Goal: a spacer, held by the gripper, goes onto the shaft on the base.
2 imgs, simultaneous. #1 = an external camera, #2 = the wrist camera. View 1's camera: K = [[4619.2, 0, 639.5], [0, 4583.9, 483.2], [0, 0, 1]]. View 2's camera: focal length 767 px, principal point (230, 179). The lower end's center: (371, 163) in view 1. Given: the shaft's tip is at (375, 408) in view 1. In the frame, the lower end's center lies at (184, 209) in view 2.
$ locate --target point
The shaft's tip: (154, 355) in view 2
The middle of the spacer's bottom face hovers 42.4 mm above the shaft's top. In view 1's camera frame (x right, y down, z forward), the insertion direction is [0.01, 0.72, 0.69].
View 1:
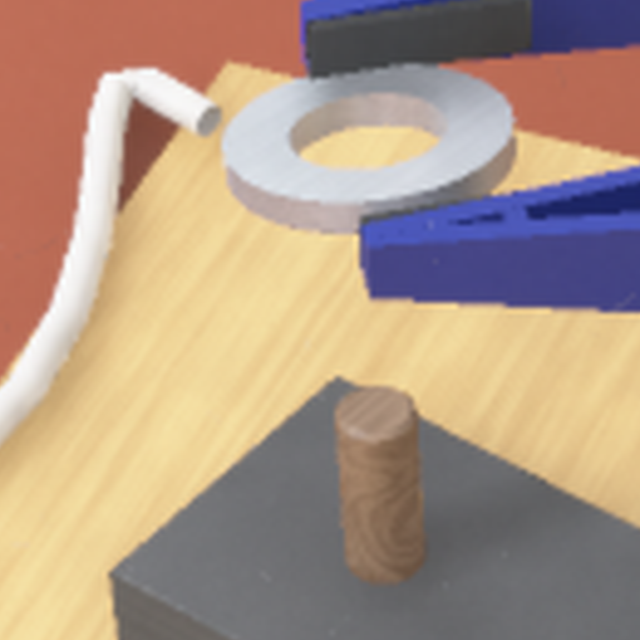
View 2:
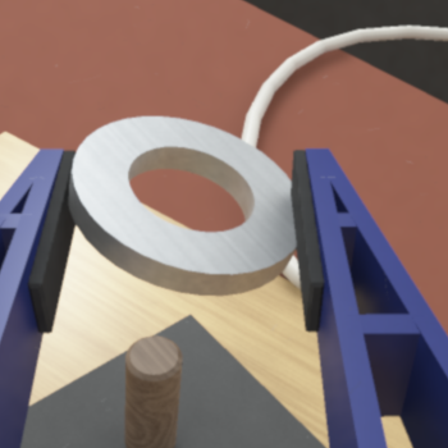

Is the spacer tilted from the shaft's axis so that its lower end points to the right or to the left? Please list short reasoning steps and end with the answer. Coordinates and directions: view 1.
Lower end at (371, 163)
10 mm back along its center line: (364, 100)
If it were straight, that would be at (368, 108)
The difference has a component of 3.2 px to the left
At about 7.29 px/mm, that's 3.2 / 7.29 = 0.4 mm
Its top leans asin(0.4 / 10) = 2° that way, so its lower end points to the right
So: Right
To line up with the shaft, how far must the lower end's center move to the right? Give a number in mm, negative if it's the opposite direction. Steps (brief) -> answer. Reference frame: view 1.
Lower end at (371, 163), shaft at (375, 408)
Gap along the axis ≈ 42.4 mm
Pushed straight on, it lands at (386, 386)
Its miss has a component of 12.3 px to the right
Scale that way ≈ 6.92 px/mm
Offset = 12.3 / 6.92 = 1.8 mm
So: -1.8
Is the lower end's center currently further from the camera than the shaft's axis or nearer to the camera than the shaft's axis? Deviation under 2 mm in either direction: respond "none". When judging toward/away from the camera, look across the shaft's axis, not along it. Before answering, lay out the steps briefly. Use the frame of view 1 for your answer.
View 1: lower end at (371, 163), shaft at (375, 408)
View 2: lower end at (184, 209), shaft at (154, 355)
Let g be the gap along the axis, d the offset away from view 1's camera, and s the offset to the right in view 1
s ≈ 1.8 mm
In view 1 it looks 34.2 mm out along the axis: 0.73 g + 0.68 d = 34.2
In view 2 it looks 4.1 mm across the axis (right is positive): 0.98 d - 0.18 s = 4.1
Solving: g = 42.6 mm, d = 4.5 mm
So: Further
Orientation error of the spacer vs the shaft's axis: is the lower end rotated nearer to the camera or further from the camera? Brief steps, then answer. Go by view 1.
Lower end at (371, 163)
10 mm back along its center line: (364, 100)
If it were straight, that would be at (368, 108)
The difference has a component of 9.2 px further from the camera
At about 4.57 px/mm, that's 9.2 / 4.57 = 2.0 mm
Its top leans asin(2.0 / 10) = 12° that way, so its lower end points nearer to the camera
So: Nearer
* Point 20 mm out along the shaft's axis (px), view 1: (368, 305)
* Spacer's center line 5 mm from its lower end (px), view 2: (192, 187)
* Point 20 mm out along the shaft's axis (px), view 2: (157, 288)
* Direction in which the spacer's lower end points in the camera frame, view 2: [-0.29, 0.76, 0.58]
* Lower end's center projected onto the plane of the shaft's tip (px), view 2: (173, 365)
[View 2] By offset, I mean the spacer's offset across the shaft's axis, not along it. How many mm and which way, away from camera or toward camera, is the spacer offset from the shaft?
2.5 mm toward the camera.
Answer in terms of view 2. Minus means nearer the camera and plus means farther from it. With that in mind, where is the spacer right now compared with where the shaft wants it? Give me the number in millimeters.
-2.5 mm
